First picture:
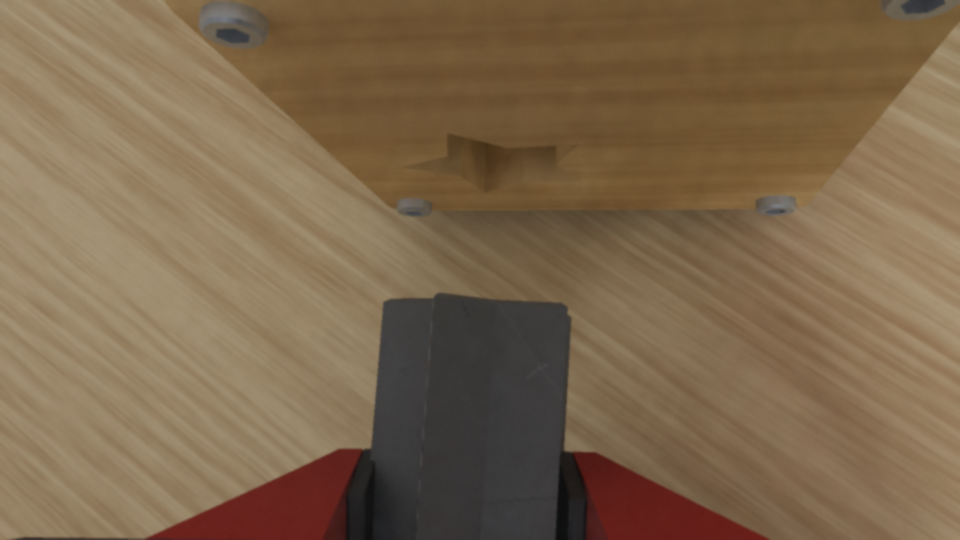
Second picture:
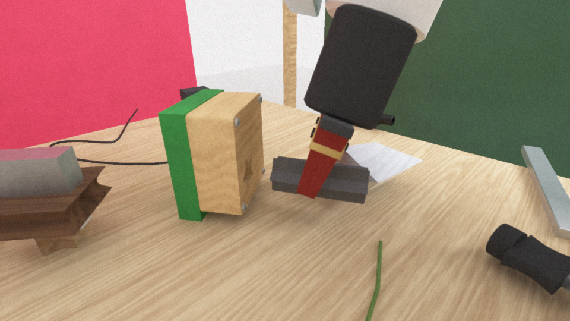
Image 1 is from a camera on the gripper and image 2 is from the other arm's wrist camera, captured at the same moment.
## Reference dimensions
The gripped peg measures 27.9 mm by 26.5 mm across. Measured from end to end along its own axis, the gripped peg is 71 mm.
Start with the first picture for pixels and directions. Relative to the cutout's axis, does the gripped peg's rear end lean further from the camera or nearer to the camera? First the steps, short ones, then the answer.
If it were straight, the gripped peg would be seen about 82° from end-on
It's seen about 85° from end-on
Its rear end leans 85 - 82 = 3° further from the camera, so its leading end points nearer to the camera
Answer: further

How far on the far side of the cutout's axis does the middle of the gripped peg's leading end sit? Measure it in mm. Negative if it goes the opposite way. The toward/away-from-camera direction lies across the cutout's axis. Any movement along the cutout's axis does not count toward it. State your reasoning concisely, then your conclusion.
The first picture: leading end at (485, 303), cutout at (499, 166)
The second picture: leading end at (273, 171), cutout at (248, 172)
Let g be the gap along the axis, d the offset away from the first picture's camera, and s the offset to the right in the first picture
s ≈ -1.2 mm
In the first picture it looks 19.2 mm out along the axis: 0.95 g + 0.3 d = 19.2
In the second picture it looks -2.2 mm across the axis (down is positive): 0.94 d - 0.34 s = -2.2
Solving: g = 21.1 mm, d = -2.8 mm
Answer: -2.8

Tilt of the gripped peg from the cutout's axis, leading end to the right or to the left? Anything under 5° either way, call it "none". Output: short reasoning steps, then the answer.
Leading end at (485, 303)
20 mm back along its center line: (475, 448)
If it were straight, that would be at (479, 449)
The difference has a component of 4.3 px to the left
At about 7.32 px/mm, that's 4.3 / 7.32 = 0.6 mm
Its rear end leans asin(0.6 / 20) = 2° that way, so its leading end points to the right
Answer: none

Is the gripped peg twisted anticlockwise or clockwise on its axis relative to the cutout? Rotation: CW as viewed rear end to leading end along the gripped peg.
clockwise
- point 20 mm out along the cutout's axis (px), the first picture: (494, 299)
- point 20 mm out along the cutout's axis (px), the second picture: (272, 174)
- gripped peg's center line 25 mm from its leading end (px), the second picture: (305, 176)
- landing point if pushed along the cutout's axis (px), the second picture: (247, 169)
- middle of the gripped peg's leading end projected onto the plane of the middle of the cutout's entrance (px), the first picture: (490, 159)
